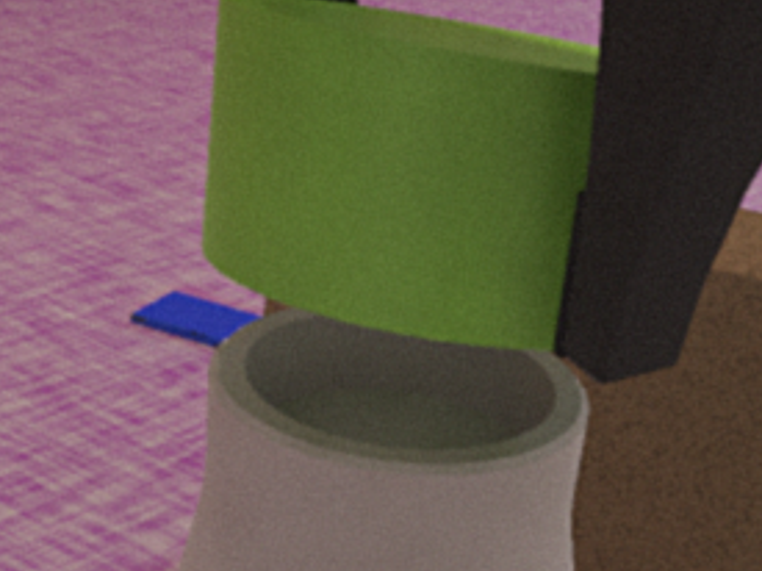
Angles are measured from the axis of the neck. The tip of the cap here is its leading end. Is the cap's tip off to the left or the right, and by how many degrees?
The left, 1.6°
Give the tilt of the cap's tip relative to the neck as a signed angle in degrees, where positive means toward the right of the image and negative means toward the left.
-1.6°
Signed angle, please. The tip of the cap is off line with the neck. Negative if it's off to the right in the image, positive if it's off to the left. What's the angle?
1.6°
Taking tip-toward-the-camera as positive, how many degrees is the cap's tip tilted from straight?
8.5 degrees
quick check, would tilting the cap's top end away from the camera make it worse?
yes
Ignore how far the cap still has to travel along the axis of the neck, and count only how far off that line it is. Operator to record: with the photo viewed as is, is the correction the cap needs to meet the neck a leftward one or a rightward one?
Leftward
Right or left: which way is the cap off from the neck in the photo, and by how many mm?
Right, 3.0 mm
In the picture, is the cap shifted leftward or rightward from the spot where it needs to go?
It's shifted rightward.
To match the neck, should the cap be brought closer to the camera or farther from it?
Farther
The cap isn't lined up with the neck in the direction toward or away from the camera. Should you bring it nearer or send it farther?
Farther
